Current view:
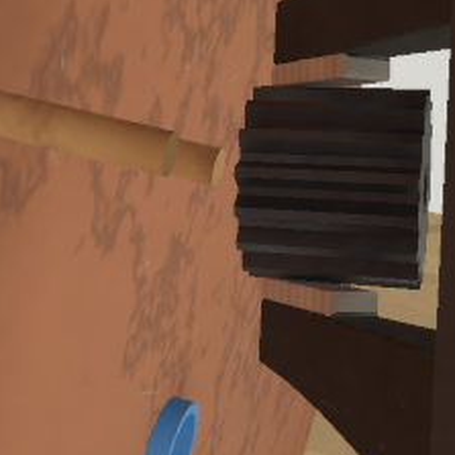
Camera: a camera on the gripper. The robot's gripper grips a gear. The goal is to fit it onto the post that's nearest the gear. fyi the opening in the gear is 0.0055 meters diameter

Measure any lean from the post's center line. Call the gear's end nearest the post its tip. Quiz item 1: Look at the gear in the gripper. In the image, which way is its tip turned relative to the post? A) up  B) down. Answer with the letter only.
B
